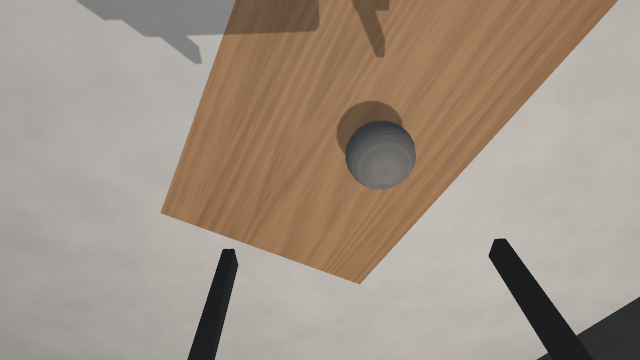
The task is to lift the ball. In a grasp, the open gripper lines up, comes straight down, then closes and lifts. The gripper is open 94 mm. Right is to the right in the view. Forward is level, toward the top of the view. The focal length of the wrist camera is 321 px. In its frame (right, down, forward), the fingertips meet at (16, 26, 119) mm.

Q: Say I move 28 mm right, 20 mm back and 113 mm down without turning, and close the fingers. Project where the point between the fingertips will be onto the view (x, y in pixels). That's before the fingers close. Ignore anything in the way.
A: (379, 153)

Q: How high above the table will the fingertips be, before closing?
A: 26 mm

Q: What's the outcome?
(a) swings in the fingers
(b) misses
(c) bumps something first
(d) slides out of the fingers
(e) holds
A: e
